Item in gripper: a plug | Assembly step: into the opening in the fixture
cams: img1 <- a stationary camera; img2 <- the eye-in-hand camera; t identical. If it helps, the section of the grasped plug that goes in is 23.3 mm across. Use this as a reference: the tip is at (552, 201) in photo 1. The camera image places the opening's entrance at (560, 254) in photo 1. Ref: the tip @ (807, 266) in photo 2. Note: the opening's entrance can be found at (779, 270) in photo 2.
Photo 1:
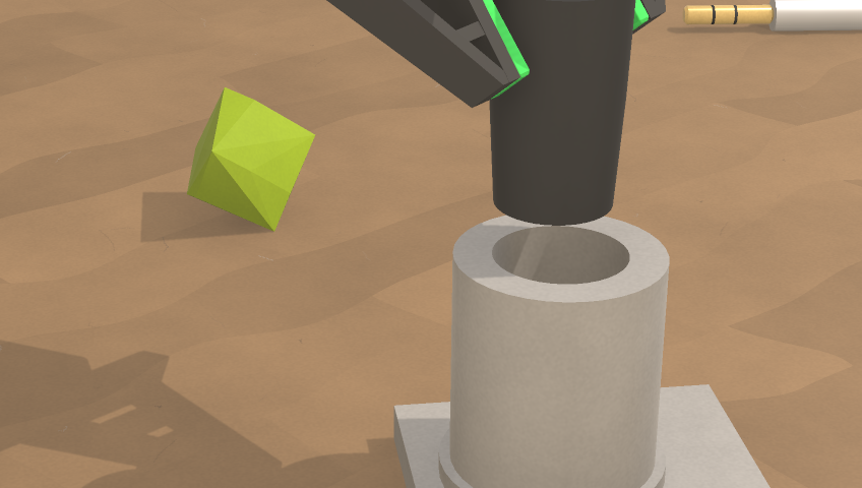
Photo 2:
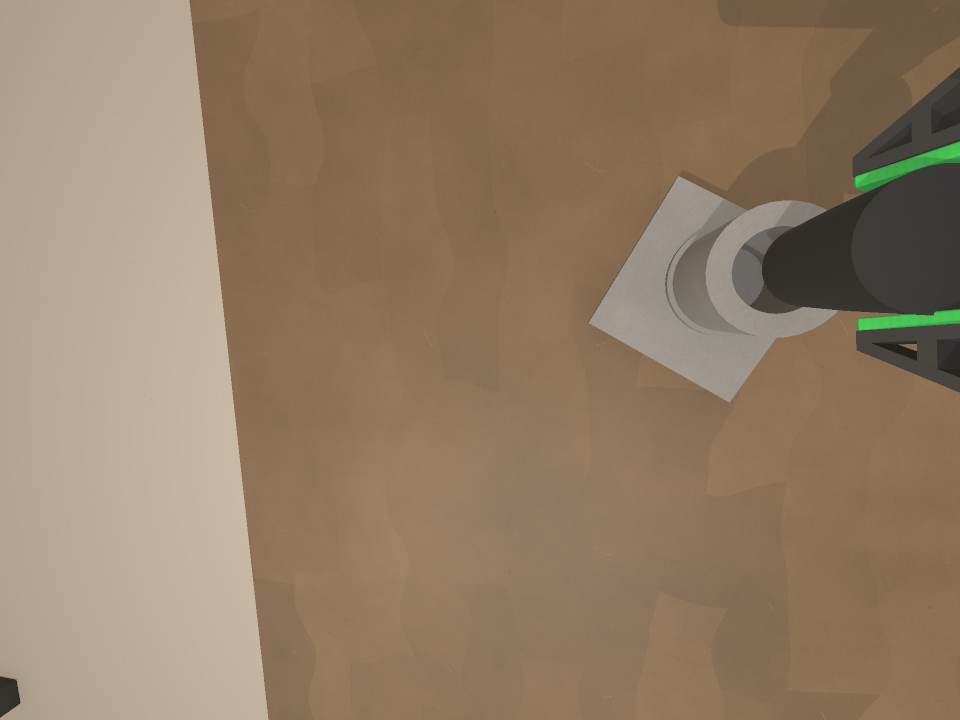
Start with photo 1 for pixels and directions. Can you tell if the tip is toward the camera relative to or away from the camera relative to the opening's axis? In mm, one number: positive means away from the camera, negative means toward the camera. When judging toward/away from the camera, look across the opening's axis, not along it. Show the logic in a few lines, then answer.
Photo 1: tip at (552, 201), opening at (560, 254)
Photo 2: tip at (807, 266), opening at (779, 270)
Let g be the gap along the axis, d the offset away from photo 1's camera, and s the offset to the right in photo 1
s ≈ -1.8 mm
In photo 1 it looks 9.1 mm out along the axis: 0.91 g + 0.42 d = 9.1
In photo 2 it looks 0.3 mm across the axis (down is positive): 0.81 d + 0.59 s = 0.3
Solving: g = 9.2 mm, d = 1.7 mm
=> +1.7
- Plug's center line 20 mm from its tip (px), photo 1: (557, 92)
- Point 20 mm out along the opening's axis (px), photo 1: (565, 147)
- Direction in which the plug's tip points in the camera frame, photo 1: [-0.01, 0.91, 0.42]
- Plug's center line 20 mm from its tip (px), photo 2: (858, 256)
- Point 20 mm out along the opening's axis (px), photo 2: (820, 262)
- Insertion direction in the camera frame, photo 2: [0.21, -0.11, 0.97]
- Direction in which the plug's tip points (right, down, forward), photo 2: [0.21, -0.11, 0.97]
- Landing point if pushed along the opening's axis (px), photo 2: (788, 269)
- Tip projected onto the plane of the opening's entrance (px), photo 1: (550, 249)
